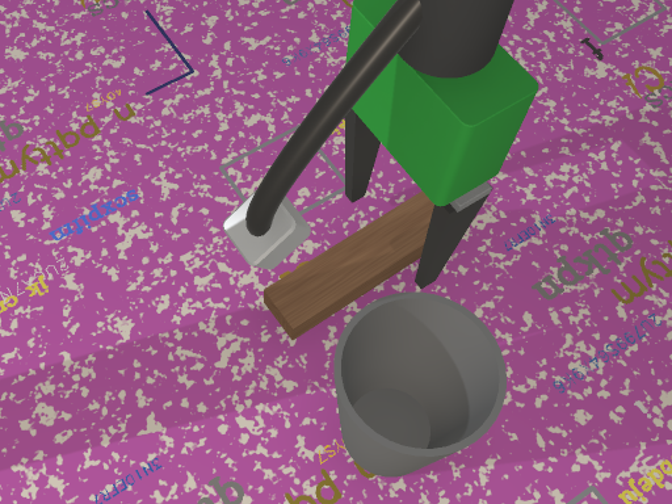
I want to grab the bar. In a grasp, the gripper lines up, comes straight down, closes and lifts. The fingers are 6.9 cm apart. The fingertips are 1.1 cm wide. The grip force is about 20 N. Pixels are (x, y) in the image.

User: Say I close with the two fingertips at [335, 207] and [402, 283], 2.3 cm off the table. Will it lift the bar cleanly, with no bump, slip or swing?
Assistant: No
